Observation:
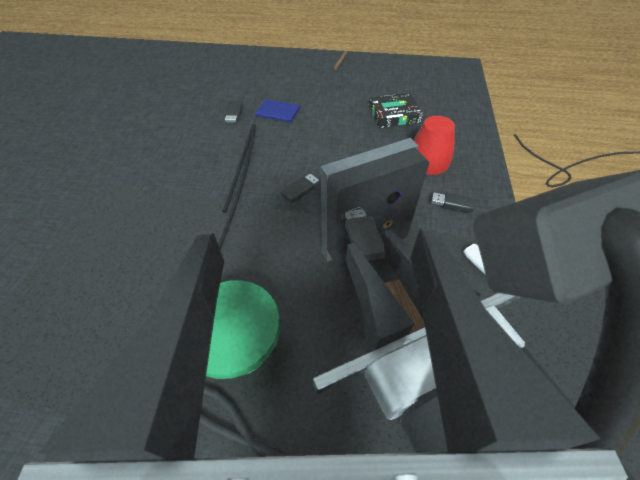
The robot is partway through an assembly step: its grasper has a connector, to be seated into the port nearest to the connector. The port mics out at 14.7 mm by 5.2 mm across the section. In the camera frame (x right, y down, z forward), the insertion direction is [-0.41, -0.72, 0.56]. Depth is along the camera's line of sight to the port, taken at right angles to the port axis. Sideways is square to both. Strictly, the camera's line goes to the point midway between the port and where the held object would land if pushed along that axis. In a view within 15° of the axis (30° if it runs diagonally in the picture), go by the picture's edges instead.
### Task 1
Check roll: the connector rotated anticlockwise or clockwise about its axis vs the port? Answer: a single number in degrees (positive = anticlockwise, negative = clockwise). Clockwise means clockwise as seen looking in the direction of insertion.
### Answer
-2.5
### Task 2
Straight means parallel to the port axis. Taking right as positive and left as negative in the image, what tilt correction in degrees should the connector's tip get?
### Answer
-9.0°
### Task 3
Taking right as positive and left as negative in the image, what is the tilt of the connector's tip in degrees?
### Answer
9.0°
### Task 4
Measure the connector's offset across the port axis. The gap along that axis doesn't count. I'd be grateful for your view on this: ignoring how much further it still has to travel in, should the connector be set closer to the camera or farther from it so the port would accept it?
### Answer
farther
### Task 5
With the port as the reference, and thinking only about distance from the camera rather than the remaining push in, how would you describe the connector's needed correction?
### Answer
Further from the camera
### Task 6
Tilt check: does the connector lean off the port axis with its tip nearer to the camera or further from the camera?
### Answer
Further
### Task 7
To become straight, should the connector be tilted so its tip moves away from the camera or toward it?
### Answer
It should be tilted so its tip moves toward the camera.
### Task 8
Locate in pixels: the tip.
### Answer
x=354, y=212
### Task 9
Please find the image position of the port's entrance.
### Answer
x=352, y=212
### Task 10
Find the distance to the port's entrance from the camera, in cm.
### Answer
25.0 cm
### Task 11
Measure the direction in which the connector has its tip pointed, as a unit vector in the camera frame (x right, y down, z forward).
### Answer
[-0.20, -0.72, 0.66]
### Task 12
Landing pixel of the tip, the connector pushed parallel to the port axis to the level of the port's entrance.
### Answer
x=352, y=208
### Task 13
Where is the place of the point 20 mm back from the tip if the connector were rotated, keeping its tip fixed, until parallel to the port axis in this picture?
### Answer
x=368, y=232
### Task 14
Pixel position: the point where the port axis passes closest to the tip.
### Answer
x=354, y=215
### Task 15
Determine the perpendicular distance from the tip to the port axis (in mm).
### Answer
4 mm
